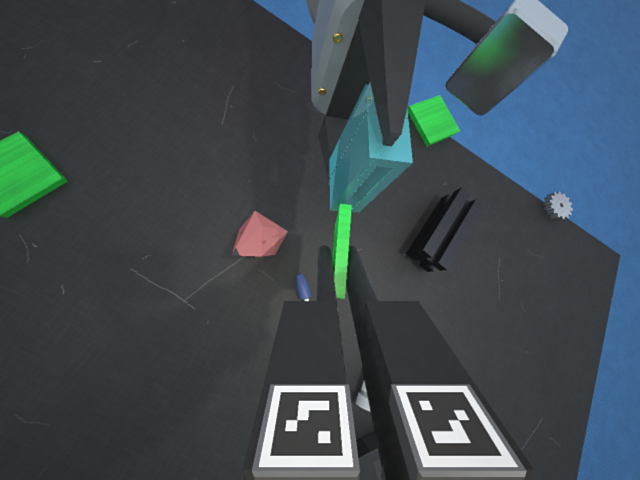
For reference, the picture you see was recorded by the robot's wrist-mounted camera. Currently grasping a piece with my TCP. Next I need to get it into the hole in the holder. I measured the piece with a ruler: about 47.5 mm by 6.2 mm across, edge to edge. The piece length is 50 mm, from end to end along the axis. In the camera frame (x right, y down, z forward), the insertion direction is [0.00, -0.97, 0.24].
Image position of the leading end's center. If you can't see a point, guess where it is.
(342, 216)

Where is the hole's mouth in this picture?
(362, 191)

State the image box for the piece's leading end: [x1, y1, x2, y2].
[335, 203, 351, 225]

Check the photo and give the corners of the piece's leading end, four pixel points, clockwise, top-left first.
(340, 203), (351, 204), (343, 225), (335, 224)

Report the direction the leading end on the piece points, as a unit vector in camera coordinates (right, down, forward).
[0.09, -0.98, 0.17]

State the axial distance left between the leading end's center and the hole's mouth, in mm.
2.0 mm

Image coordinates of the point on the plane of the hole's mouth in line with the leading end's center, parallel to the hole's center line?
(342, 213)

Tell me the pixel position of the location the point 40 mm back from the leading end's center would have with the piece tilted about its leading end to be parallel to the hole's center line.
(343, 279)

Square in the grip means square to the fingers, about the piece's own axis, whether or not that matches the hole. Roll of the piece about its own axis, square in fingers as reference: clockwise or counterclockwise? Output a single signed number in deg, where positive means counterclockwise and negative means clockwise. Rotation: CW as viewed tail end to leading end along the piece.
0

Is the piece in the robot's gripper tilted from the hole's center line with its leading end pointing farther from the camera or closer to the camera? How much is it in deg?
Closer, 3°

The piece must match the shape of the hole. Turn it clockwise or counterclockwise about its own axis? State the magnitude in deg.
Clockwise, 13°

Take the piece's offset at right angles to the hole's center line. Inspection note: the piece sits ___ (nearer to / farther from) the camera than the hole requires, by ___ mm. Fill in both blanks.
Farther from, 31.0 mm

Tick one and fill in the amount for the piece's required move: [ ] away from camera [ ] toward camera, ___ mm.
Toward camera, 31.0 mm

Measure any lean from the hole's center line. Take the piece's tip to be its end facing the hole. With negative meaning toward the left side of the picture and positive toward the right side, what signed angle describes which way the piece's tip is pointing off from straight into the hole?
+6°

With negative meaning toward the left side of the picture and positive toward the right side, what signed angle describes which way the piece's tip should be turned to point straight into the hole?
-6°
